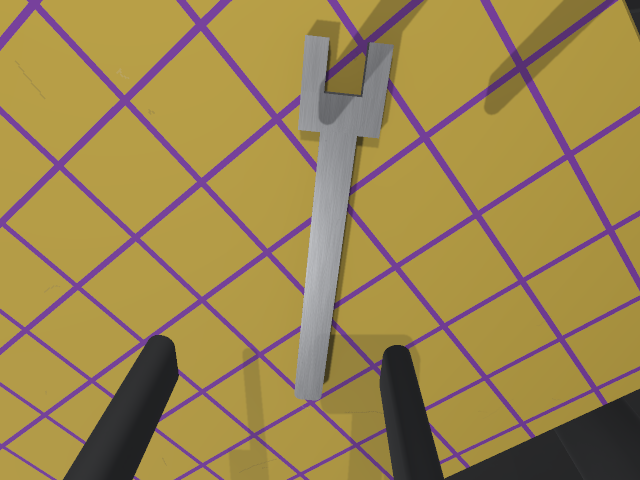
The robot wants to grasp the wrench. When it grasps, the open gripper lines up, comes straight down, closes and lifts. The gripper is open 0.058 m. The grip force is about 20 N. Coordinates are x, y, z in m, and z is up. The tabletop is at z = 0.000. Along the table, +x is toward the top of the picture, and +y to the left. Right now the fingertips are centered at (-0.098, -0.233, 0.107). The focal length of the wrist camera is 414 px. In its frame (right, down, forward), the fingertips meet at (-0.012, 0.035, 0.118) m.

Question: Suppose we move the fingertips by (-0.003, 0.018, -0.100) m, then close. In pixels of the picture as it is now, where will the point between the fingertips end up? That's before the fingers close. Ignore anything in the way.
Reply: (264, 231)

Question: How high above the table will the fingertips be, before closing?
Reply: 0.007 m

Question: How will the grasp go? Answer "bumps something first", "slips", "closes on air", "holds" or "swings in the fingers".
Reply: bumps something first

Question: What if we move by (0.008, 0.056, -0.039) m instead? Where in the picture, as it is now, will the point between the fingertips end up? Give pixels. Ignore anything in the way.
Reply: (137, 268)

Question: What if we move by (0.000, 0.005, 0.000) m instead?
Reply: (261, 363)

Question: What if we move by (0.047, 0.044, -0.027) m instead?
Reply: (133, 176)
